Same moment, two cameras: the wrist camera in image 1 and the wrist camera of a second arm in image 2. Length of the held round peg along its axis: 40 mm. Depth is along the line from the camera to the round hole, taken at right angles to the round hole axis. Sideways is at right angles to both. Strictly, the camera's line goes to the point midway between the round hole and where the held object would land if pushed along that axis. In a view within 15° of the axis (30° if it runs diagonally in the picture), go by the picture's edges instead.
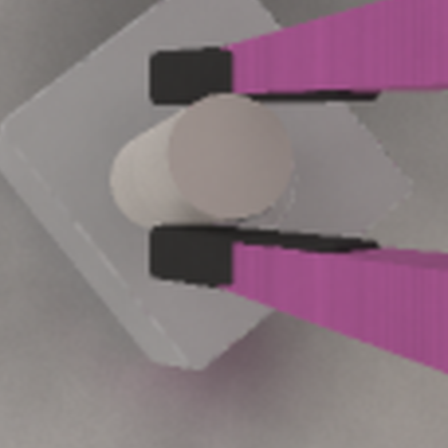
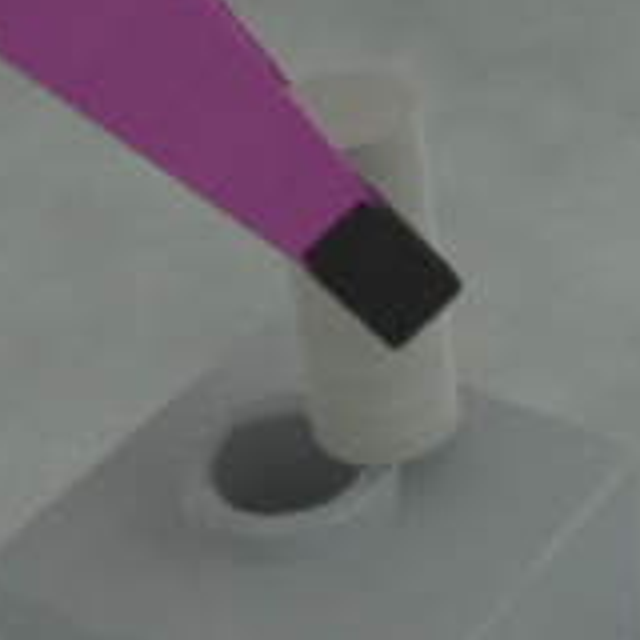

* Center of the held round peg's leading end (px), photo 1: (159, 180)
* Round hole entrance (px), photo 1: (227, 173)
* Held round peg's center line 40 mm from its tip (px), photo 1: (229, 156)
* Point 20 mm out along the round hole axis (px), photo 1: (265, 155)
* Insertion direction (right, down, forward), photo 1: [-0.07, 0.18, 0.98]
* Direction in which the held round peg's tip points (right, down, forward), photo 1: [-0.07, 0.13, 0.99]
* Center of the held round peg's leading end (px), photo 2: (386, 418)
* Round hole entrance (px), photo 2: (286, 458)
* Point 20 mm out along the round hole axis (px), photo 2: (261, 316)
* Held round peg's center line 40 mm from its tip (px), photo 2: (337, 113)
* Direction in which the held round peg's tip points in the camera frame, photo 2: [0.05, 0.84, 0.54]
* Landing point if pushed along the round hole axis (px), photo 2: (386, 422)
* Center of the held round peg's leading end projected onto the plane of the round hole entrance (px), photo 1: (158, 181)
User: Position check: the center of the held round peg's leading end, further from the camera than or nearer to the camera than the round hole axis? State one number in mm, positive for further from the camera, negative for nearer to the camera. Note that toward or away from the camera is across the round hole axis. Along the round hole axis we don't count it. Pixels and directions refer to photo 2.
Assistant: 3.2
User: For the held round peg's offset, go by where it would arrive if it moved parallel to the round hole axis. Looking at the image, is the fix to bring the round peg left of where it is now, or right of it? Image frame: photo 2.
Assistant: The fix is to bring it left.
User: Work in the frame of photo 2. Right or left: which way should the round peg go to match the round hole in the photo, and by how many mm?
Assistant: Left, 11.6 mm
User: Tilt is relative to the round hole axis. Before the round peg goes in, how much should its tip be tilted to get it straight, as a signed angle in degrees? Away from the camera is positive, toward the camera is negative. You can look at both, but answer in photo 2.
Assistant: +2.9°
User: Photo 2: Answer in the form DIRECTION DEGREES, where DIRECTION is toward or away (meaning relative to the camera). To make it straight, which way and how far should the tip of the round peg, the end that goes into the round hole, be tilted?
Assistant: away 2.9
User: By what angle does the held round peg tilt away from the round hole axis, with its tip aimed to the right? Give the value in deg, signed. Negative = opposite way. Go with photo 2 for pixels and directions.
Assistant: 0.8
